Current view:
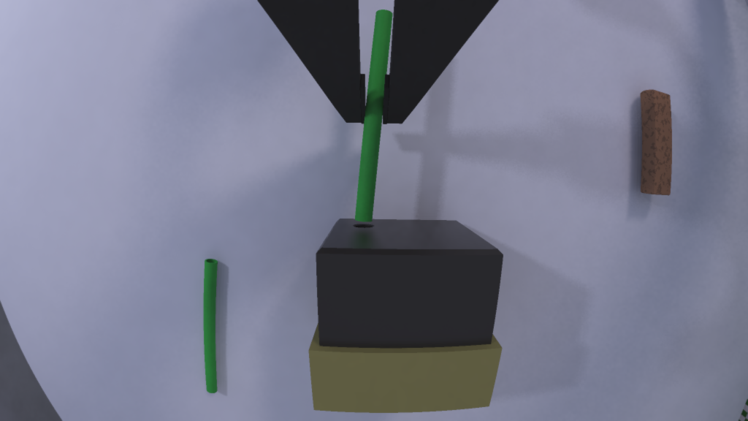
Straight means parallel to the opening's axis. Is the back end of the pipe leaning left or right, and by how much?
Right, 5°
